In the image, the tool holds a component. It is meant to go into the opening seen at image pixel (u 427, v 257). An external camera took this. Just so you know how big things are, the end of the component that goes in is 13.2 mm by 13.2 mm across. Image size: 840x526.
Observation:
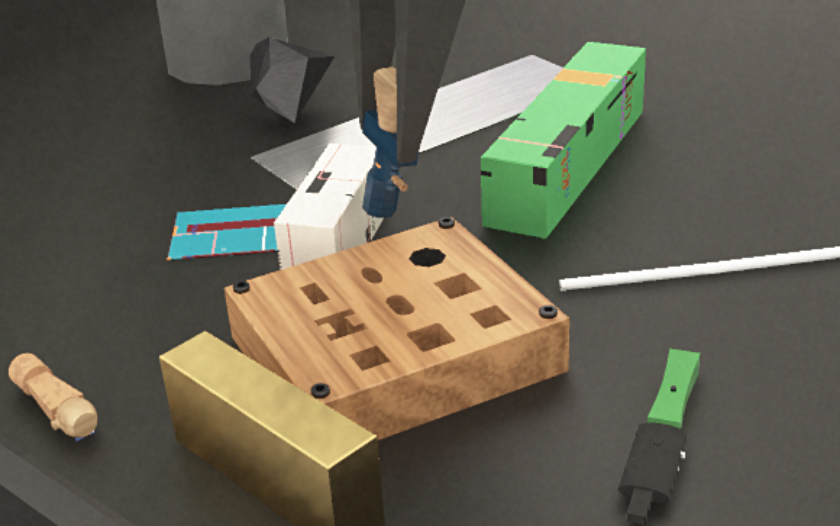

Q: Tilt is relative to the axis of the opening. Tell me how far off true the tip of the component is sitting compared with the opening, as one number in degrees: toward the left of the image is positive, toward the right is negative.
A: 12.1°
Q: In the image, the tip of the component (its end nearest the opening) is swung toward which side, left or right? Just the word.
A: left
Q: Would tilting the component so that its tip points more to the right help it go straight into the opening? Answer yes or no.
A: yes
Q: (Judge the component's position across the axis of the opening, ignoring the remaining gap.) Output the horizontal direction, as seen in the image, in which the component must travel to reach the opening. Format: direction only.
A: right
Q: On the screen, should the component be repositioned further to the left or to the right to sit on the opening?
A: It should be repositioned further to the right.
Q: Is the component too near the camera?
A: No
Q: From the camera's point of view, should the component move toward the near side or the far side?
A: Toward the near side.
